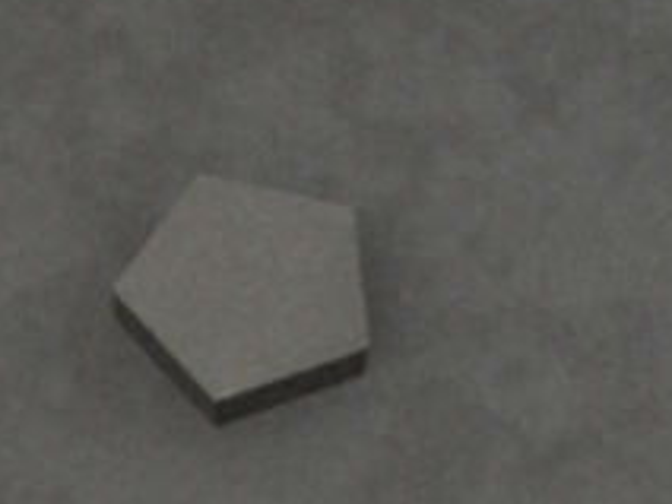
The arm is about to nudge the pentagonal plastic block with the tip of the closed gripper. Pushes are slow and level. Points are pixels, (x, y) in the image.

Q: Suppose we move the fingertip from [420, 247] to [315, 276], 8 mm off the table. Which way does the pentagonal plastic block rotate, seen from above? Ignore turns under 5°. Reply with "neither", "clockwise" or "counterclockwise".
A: neither
